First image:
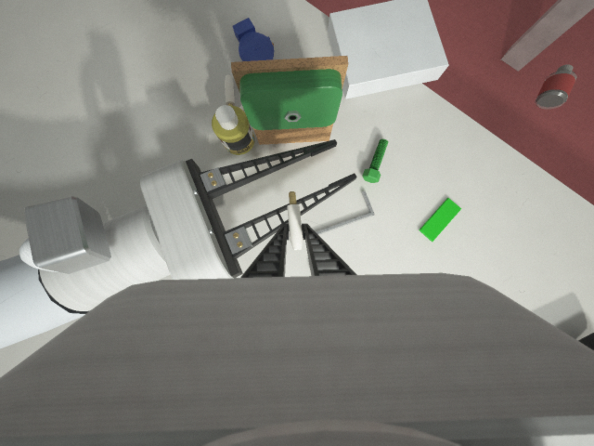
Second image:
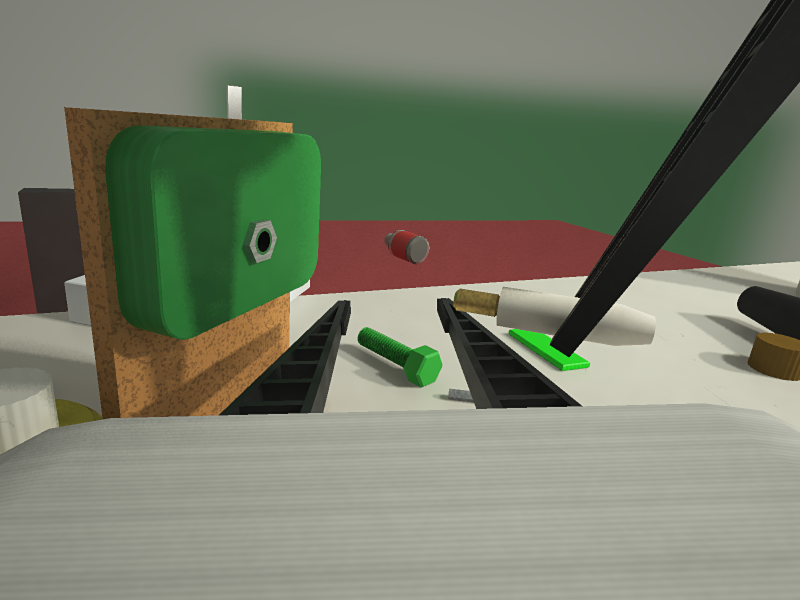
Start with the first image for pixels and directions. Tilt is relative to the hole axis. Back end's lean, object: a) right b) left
a
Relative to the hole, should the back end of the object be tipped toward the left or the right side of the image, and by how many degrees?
Toward the left side, 2.7 degrees
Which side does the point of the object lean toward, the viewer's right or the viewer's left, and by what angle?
The viewer's left, 2.7°
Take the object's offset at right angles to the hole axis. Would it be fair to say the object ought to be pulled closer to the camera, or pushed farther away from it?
pulled
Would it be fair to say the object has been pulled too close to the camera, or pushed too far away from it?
pushed
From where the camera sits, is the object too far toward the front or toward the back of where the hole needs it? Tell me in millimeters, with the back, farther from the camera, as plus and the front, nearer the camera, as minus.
+4 mm
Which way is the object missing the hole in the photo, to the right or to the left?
It's missing it to the left.
